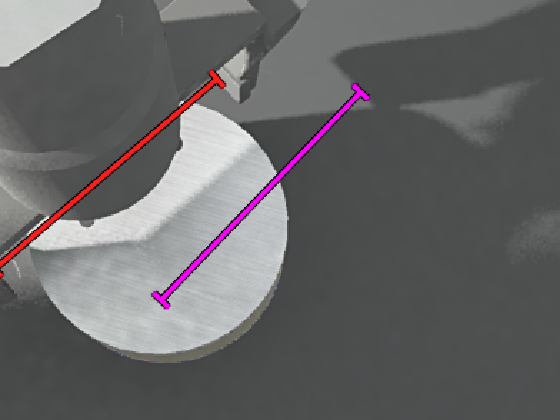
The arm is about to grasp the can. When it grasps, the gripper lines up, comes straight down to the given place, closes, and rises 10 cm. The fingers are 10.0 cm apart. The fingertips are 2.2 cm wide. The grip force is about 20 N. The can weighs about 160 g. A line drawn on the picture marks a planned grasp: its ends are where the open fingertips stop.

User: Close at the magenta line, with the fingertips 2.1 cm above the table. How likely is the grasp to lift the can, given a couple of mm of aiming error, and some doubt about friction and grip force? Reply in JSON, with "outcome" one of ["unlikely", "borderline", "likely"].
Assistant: {"outcome": "unlikely"}
